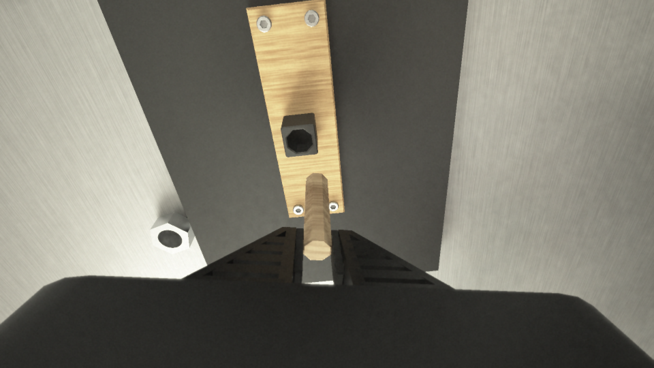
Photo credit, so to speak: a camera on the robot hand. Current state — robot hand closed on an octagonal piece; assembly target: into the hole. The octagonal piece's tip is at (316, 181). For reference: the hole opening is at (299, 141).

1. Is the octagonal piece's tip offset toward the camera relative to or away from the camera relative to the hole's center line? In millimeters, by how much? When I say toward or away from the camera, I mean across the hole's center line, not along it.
14.2 mm away
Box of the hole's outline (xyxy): [286, 129, 312, 152]
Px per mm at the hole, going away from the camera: 2.3
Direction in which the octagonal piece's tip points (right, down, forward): [-0.03, -0.53, 0.85]
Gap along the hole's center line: 7.0 mm
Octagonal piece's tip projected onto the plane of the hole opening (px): (316, 173)
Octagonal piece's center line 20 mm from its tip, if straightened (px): (316, 211)
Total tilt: 0.0°
